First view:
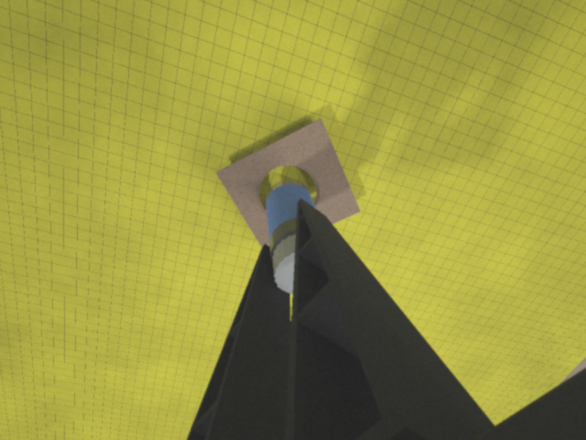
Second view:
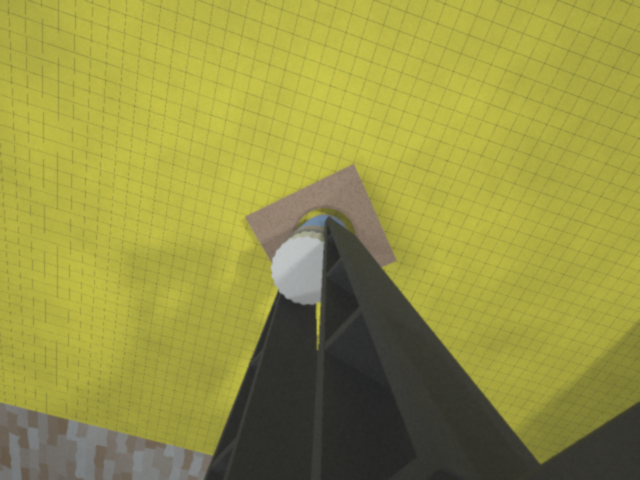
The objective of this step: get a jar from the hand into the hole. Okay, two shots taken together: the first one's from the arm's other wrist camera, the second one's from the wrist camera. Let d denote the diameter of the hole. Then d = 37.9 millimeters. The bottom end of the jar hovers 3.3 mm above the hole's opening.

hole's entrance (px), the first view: x=287, y=194
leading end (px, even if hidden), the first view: x=287, y=198
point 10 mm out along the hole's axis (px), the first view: x=288, y=199
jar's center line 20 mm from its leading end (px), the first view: x=291, y=214
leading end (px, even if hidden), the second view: x=325, y=237
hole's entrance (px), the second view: x=325, y=237
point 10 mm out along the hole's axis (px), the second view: x=324, y=243
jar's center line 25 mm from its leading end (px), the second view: x=320, y=246
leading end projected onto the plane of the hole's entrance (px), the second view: x=325, y=235
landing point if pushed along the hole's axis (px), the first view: x=287, y=196
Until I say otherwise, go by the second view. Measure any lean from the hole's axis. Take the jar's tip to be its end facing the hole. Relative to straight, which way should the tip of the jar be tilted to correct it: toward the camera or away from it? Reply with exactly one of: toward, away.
toward
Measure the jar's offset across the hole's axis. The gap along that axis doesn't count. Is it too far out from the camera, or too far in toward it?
Too far in toward the camera, 2 mm.
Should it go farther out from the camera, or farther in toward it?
Farther out from the camera, 2 mm.
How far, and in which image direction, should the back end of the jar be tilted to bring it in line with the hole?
5° to the right
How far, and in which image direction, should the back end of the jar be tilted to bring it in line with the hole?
5° to the right
